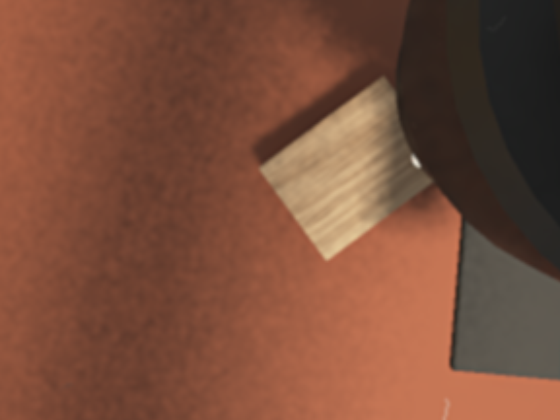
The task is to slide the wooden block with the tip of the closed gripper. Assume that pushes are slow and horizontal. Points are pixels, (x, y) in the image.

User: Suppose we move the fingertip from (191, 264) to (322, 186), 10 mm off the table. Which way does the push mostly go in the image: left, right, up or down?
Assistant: right

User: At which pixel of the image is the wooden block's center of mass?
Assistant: (353, 167)

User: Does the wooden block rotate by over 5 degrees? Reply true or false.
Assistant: false
